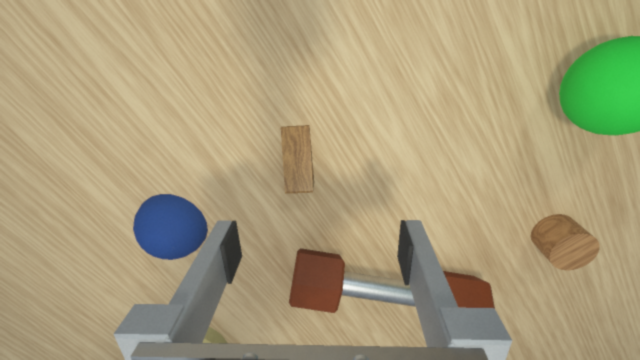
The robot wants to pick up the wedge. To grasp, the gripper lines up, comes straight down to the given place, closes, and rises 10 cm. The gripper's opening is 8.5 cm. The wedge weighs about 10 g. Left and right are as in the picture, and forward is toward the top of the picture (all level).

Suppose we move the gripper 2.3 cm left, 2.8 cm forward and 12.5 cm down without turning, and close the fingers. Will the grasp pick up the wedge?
No.

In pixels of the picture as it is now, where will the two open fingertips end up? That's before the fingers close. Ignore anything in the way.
(248, 121) and (348, 120)

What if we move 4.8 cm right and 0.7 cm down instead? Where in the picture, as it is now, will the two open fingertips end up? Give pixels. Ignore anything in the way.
(329, 232) and (486, 232)

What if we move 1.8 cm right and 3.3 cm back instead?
(276, 284) and (424, 286)

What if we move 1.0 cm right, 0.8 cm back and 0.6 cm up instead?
(256, 257) and (417, 257)

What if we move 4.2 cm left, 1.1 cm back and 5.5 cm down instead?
(203, 203) and (322, 202)

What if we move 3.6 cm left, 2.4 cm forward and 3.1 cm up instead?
(130, 234) and (330, 234)

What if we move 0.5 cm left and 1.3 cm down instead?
(237, 224) and (386, 224)

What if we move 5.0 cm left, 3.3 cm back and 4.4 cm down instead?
(192, 237) and (311, 237)

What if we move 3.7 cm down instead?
(255, 203) and (388, 202)
